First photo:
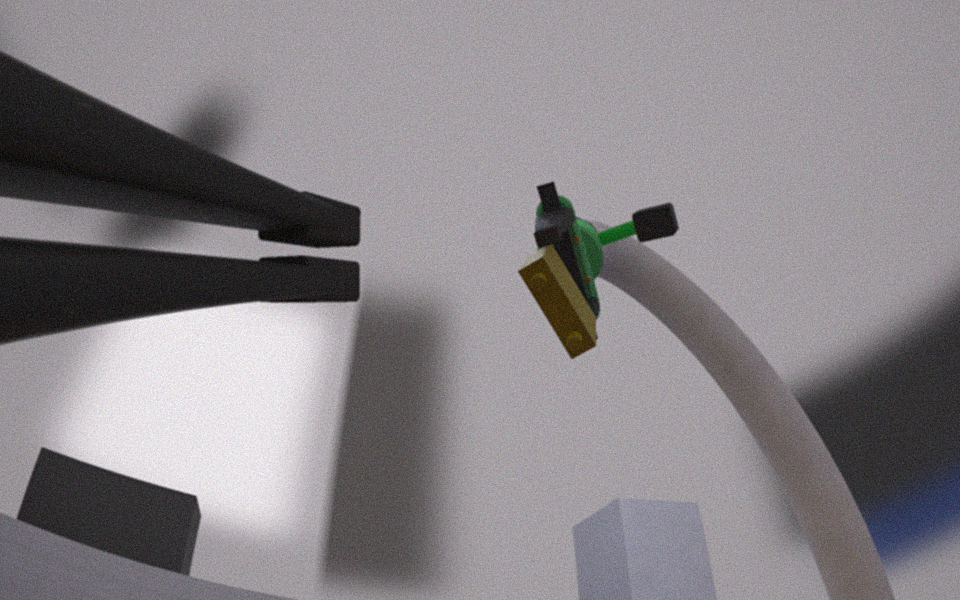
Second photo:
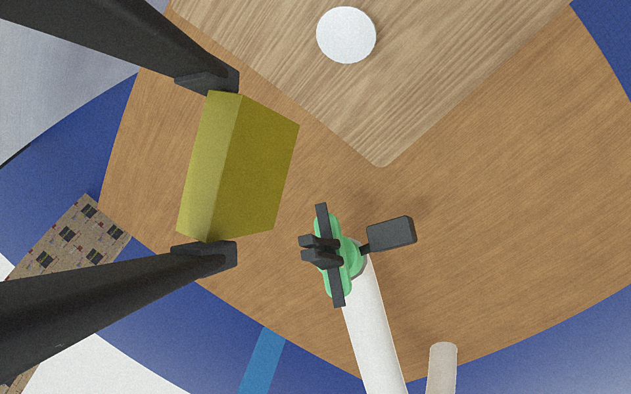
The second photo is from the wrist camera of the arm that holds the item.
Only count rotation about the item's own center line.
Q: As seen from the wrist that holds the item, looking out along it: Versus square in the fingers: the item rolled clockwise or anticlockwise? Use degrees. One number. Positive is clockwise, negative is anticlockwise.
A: 15

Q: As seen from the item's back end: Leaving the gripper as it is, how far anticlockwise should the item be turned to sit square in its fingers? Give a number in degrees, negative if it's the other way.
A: 15

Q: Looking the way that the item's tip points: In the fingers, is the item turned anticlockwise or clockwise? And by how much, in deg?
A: clockwise, 15°

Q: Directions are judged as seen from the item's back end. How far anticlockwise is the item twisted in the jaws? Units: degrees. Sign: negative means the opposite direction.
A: -15
